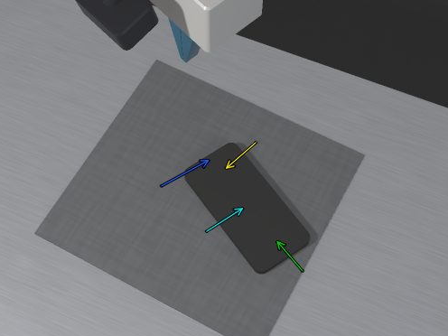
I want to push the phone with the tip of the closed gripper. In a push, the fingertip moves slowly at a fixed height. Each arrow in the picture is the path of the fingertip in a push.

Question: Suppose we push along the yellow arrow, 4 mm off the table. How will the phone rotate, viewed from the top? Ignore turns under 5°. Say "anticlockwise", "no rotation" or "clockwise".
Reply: anticlockwise
